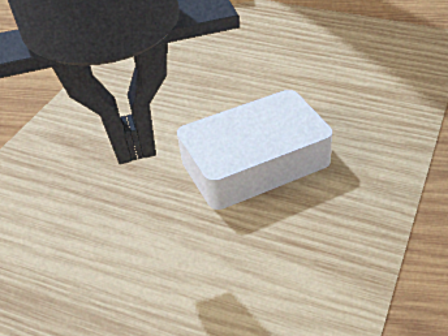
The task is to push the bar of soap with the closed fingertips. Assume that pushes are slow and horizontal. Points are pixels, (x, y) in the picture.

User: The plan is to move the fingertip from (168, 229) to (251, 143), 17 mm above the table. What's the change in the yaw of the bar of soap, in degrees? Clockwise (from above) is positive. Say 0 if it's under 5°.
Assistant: 0
